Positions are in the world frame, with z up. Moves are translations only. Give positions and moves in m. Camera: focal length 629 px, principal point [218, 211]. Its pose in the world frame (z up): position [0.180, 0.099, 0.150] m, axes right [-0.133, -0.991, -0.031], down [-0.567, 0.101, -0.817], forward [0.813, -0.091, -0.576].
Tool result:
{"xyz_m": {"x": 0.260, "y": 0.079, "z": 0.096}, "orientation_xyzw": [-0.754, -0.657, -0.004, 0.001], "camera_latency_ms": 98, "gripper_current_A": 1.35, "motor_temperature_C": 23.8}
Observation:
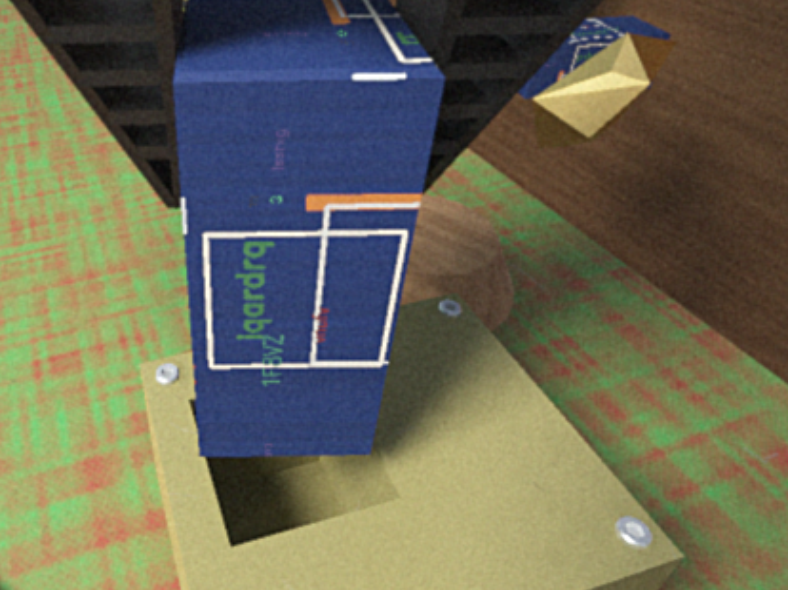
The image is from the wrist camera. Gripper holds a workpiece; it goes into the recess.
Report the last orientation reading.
[-0.754, -0.657, -0.004, 0.001]
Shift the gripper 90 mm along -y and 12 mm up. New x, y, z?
{"x": 0.260, "y": -0.011, "z": 0.108}
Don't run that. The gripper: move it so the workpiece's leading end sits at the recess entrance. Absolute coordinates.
{"x": 0.253, "y": 0.078, "z": 0.087}
